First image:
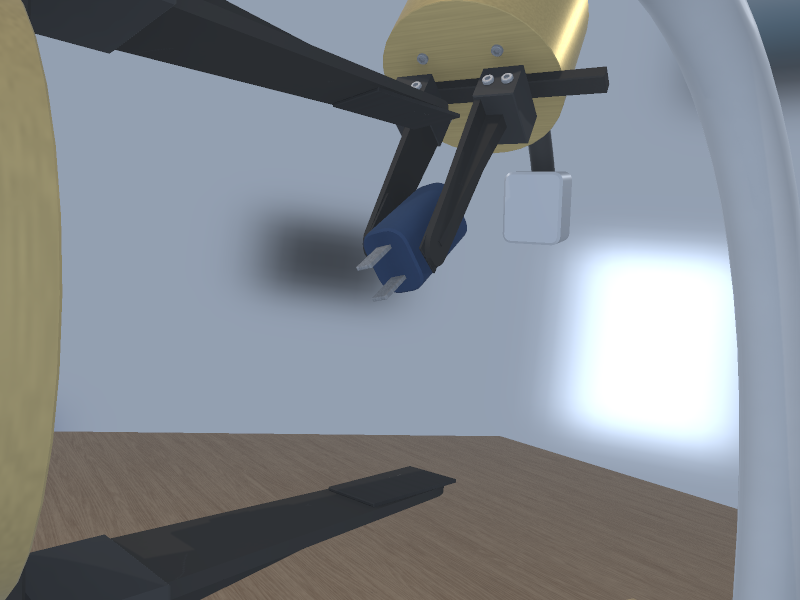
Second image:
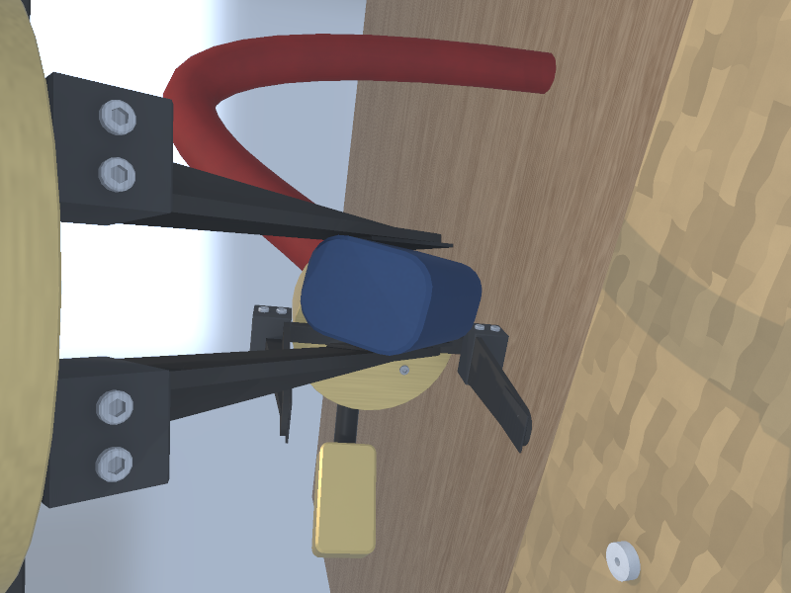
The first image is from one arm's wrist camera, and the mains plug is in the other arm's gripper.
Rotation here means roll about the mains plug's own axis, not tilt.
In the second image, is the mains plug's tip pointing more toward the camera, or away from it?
Away
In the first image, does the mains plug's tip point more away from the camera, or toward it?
Toward
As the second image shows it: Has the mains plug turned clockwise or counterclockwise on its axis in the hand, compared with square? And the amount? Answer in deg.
Clockwise, 15.2 degrees
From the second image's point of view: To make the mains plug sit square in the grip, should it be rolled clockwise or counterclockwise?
Counterclockwise
